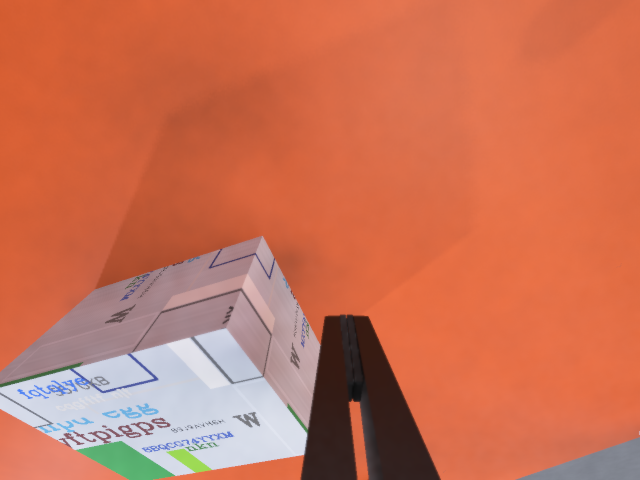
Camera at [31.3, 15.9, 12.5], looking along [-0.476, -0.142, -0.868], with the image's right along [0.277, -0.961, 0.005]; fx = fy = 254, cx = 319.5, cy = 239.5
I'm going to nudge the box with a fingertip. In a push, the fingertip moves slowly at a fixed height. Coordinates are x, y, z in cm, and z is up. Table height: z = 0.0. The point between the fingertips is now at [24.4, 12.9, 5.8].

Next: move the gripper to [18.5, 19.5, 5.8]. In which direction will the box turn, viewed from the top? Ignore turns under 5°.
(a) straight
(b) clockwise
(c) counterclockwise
c

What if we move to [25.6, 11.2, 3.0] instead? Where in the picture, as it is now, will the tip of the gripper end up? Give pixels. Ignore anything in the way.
[383, 266]

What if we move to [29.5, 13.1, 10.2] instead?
[490, 318]

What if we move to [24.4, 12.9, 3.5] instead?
[340, 284]
